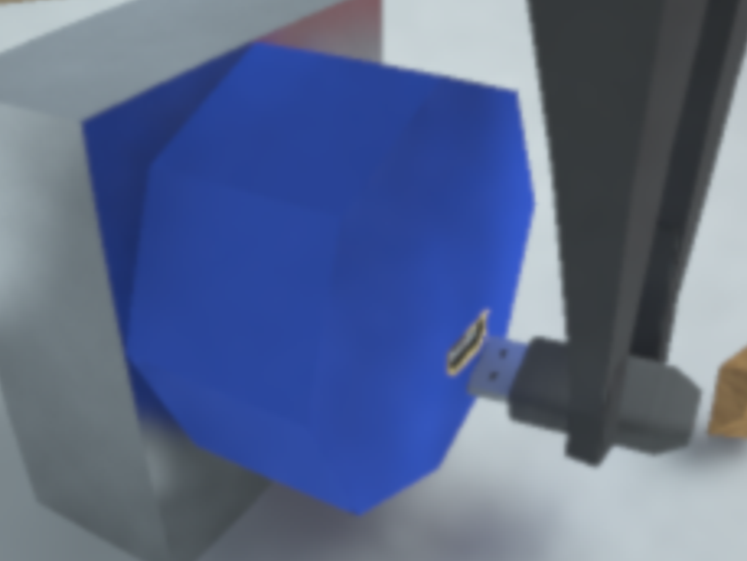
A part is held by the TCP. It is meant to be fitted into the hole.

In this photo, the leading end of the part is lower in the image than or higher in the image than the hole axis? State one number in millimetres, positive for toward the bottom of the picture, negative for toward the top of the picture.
3.2
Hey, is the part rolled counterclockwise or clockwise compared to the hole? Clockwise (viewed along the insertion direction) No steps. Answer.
counterclockwise
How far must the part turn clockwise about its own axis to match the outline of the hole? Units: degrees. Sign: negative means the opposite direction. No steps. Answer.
14
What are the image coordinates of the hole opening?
(466, 346)
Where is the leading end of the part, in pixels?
(478, 367)
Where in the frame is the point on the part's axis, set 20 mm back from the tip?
(574, 389)
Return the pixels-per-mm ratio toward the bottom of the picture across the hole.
5.0
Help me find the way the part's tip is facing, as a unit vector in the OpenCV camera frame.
[-0.93, -0.21, 0.30]
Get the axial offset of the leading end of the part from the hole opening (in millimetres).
2.8
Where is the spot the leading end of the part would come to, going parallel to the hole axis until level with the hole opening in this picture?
(466, 362)
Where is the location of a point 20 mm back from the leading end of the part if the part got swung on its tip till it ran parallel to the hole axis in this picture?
(569, 396)
